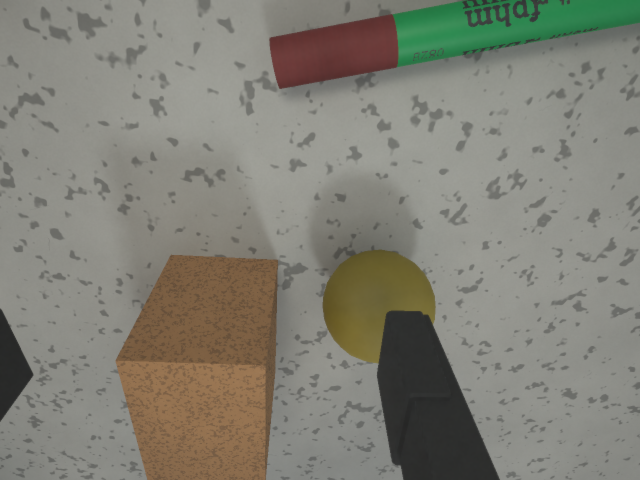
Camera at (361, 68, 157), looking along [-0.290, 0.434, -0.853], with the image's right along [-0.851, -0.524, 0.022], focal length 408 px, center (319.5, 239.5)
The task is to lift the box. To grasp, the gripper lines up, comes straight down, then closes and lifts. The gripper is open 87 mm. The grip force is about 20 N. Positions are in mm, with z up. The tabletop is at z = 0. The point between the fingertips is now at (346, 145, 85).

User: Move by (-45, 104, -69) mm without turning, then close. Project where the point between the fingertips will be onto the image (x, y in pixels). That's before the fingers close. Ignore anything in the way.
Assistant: (233, 399)

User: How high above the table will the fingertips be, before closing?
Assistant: 15 mm

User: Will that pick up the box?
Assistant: Yes

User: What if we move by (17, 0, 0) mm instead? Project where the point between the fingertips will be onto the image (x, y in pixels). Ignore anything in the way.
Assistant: (133, 315)

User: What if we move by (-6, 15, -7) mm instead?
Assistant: (207, 367)
